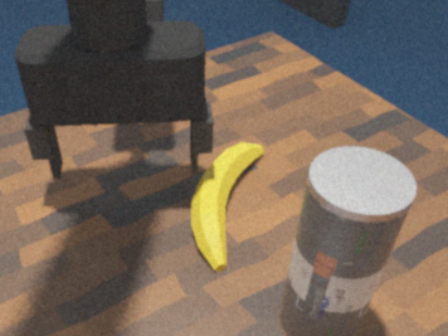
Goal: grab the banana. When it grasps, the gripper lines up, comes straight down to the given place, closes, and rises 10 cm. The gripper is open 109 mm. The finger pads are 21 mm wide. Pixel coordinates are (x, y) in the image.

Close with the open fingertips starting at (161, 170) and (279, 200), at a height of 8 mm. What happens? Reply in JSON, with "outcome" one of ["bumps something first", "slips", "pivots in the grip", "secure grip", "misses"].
{"outcome": "secure grip"}
